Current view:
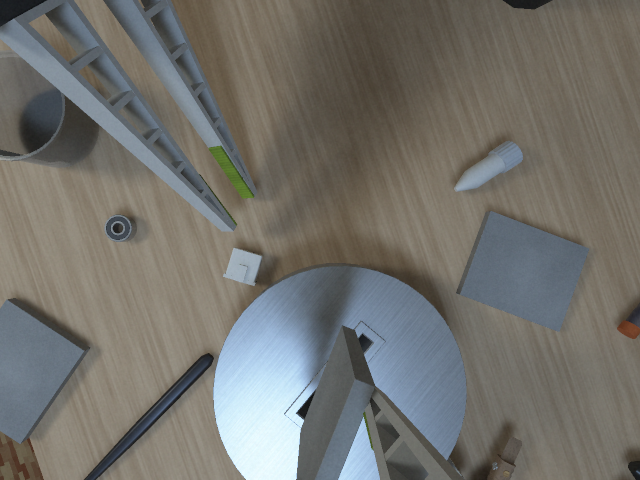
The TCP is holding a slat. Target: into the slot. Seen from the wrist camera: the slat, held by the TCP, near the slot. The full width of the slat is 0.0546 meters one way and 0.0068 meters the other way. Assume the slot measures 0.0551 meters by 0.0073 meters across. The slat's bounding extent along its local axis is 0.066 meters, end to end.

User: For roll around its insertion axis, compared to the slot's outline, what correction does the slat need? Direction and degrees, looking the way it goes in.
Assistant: Clockwise 19°
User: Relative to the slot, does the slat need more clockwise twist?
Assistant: Yes.
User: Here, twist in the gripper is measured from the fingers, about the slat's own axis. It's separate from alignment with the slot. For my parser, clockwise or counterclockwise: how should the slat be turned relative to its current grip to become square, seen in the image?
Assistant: clockwise
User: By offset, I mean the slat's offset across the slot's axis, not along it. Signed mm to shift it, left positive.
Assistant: -4.0 mm
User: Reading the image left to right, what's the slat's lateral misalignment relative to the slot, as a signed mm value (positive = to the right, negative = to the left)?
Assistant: -4.0 mm
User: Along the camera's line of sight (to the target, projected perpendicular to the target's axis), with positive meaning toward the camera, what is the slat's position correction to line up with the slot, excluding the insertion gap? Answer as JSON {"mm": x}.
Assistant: {"mm": -8.0}
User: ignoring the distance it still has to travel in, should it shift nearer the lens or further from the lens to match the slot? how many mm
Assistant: further from the lens, 8.0 mm
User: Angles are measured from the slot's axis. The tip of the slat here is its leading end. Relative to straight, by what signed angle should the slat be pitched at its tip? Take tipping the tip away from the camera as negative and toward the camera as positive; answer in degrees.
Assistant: -2°
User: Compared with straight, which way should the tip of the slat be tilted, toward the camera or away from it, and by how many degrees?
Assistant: Away from the camera, 2°
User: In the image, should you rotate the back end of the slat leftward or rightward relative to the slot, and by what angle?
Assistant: Rightward, 2°
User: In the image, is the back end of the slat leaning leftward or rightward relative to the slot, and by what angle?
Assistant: Leftward, 2°
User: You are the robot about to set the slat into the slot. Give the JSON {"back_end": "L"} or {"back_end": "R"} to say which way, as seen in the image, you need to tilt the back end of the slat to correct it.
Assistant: {"back_end": "R"}
